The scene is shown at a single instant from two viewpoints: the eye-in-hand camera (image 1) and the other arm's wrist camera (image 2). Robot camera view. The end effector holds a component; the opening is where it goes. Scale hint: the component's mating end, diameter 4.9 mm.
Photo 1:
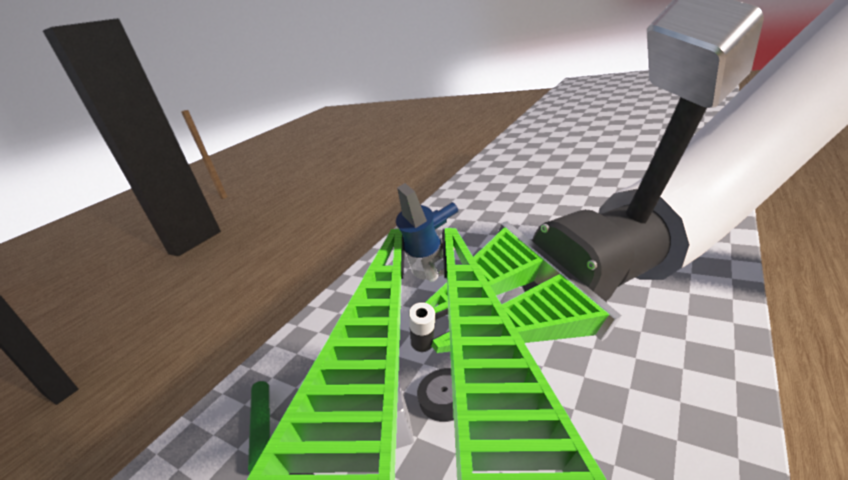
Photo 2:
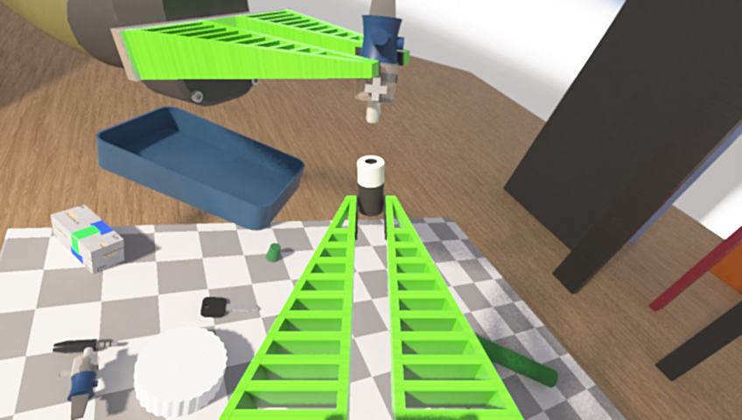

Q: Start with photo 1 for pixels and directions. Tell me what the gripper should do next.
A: Swing the component's back end 11.0° to the right, pivoting on its leading end. Shift the component 4.6 mm to the left and 3.9 mm nearer to the camera. Then slide it straight in.
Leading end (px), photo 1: (432,277)
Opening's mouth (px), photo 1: (421,312)
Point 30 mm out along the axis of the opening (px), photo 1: (420,267)
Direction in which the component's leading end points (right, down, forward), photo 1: [0.20, 0.67, 0.72]
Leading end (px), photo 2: (372,121)
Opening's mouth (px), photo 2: (371,161)
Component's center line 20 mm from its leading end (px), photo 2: (377,64)
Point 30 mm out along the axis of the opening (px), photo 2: (371,87)
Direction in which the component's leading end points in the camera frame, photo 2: [-0.09, 0.91, 0.41]
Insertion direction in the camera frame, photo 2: [0.00, 0.83, 0.56]
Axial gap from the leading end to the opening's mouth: 19.1 mm
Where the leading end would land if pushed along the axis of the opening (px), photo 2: (372,168)
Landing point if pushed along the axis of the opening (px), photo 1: (432,305)
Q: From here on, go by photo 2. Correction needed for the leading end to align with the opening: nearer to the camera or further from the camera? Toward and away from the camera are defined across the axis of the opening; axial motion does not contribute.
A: Further
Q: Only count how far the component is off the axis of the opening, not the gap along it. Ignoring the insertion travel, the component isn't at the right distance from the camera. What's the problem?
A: It's too close to the camera.
